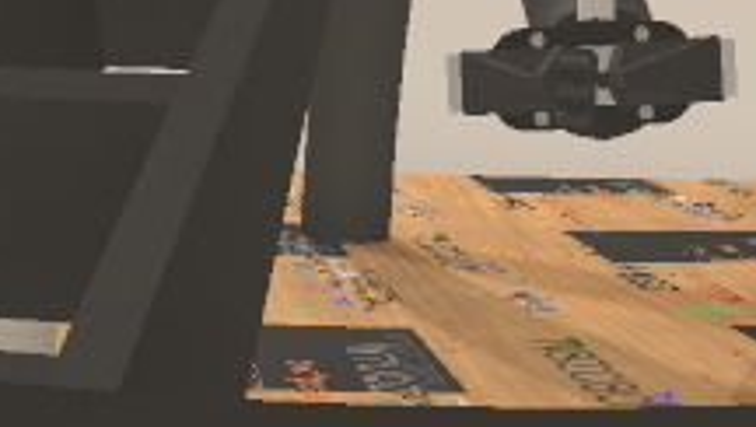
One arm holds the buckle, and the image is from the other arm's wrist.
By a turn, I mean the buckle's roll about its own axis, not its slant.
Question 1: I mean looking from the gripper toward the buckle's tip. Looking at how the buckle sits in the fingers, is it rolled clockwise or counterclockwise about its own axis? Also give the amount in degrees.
counterclockwise, 6°
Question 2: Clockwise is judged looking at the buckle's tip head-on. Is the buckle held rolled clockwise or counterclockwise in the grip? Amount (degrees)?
clockwise, 6°
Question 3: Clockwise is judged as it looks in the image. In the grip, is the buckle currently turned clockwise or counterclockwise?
clockwise
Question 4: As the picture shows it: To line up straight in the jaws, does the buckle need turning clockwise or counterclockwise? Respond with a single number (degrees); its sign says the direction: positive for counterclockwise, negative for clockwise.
6
